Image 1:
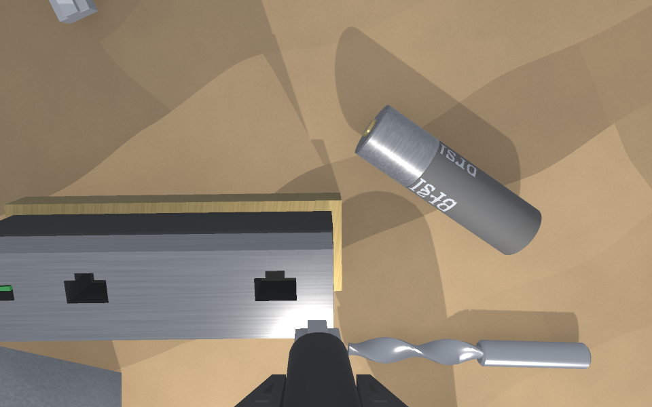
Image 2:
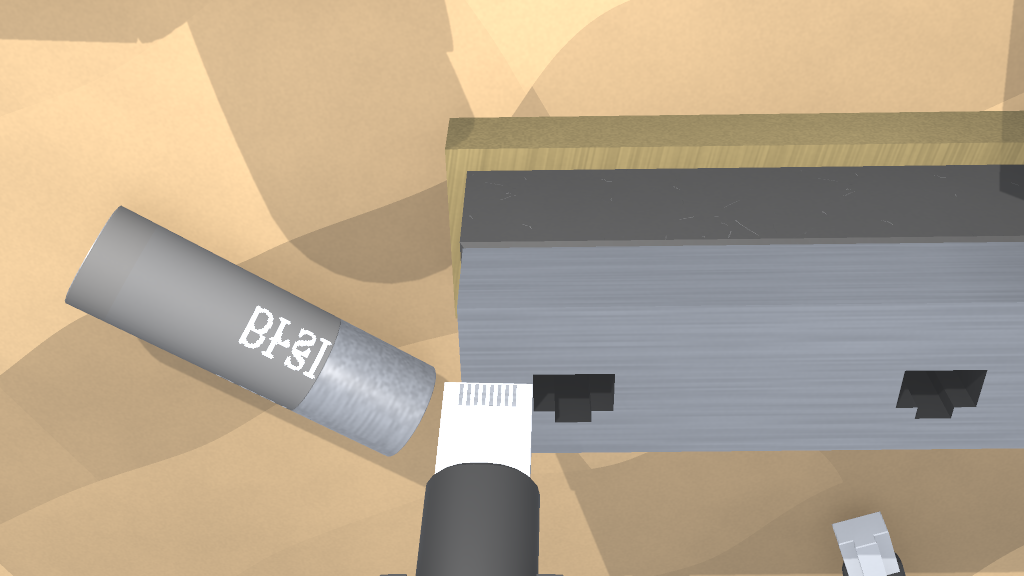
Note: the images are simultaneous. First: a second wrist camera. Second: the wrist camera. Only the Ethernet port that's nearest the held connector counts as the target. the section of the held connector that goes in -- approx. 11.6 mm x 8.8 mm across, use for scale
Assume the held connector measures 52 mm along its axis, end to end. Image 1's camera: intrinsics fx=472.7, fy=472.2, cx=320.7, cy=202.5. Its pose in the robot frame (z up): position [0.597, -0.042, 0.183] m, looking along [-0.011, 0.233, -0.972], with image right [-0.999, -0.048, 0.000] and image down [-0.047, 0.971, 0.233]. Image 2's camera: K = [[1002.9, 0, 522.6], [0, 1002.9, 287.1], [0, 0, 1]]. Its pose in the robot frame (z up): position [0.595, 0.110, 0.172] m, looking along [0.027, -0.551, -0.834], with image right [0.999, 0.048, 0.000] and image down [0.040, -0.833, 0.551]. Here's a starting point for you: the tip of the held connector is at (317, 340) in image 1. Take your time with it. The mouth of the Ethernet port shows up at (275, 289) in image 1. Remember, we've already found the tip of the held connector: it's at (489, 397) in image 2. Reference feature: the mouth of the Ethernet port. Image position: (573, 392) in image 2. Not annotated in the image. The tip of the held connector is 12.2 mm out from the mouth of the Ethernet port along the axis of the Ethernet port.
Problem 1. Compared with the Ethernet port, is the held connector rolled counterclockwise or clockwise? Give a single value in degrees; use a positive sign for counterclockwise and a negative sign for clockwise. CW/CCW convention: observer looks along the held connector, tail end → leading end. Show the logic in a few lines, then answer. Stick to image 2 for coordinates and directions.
Across its leading end, its midline runs from (446, 396) to (532, 398)
Matched to the Ethernet port, that would run from (446, 396) to (532, 397)
So it's rolled about 1° clockwise
So: -1
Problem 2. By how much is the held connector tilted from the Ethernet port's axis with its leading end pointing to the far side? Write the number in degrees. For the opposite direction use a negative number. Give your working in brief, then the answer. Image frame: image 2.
Leading end at (489, 397)
20 mm back along its center line: (480, 528)
If it were straight, that would be at (484, 506)
The difference has a component of 24.2 px to the far side
At about 5.96 px/mm, that's 24.2 / 5.96 = 4.1 mm
Its tail end leans asin(4.1 / 20) = 12° that way, so its leading end points to the near side
So: -12
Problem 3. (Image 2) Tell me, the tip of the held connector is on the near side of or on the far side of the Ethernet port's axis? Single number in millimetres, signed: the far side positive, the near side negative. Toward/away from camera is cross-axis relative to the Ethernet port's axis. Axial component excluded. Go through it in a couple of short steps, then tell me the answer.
Image 2: leading end at (489, 397), Ethernet port at (573, 392)
Image 1: leading end at (317, 340), Ethernet port at (275, 289)
Let g be the gap along the axis, d the offset away from image 2's camera, and s the offset to the right in image 2
s ≈ -11.9 mm
In image 2 it looks -0.1 mm out along the axis: 0.64 g + 0.77 d + 0.05 s = -0.1
In image 1 it looks 10.7 mm out along the axis: 0.41 g - 0.88 d + 0.22 s = 10.7
Solving: g = 12.2 mm, d = -9.5 mm
So: -9.5
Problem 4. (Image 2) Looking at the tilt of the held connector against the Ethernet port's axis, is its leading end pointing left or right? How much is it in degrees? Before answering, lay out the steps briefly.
Leading end at (489, 397)
20 mm back along its center line: (480, 528)
If it were straight, that would be at (484, 506)
The difference has a component of 5.6 px left
At about 8.4 px/mm, that's 5.6 / 8.4 = 0.7 mm
Its tail end leans asin(0.7 / 20) = 2° that way, so its leading end points right
So: Right, 2°
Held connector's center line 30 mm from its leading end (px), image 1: (320, 387)
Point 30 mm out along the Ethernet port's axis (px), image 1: (263, 343)
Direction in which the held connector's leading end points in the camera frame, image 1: [-0.03, -0.03, 1.00]
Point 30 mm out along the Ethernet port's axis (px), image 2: (583, 546)
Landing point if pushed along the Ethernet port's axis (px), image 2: (491, 343)
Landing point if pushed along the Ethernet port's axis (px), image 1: (317, 318)
